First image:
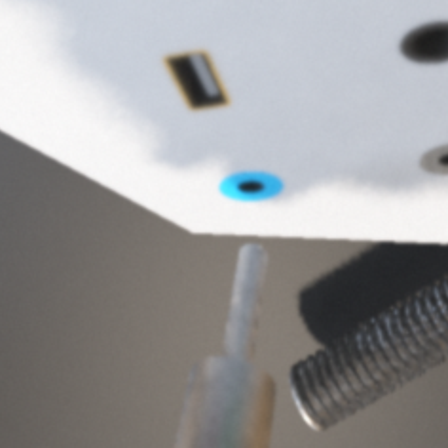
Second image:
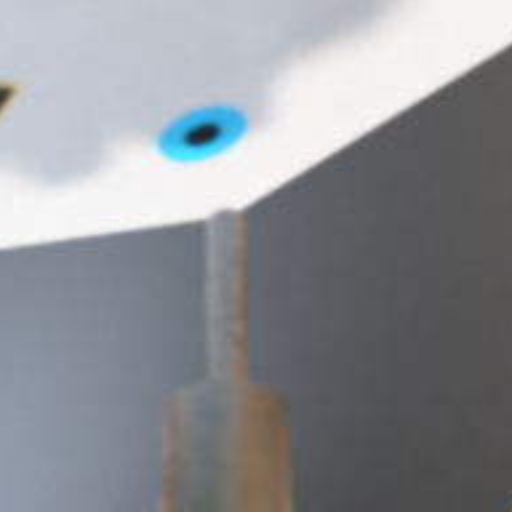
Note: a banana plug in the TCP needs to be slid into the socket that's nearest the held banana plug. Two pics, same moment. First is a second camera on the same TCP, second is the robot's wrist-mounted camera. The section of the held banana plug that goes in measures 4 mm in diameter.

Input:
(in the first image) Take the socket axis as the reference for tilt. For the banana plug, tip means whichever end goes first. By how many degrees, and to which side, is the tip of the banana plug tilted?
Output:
11.3° to the right
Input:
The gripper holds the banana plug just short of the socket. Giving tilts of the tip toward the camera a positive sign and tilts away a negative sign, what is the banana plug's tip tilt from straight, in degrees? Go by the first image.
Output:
-10.7°
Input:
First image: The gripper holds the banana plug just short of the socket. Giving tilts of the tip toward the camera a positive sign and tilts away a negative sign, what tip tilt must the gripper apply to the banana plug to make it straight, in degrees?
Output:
+10.7°
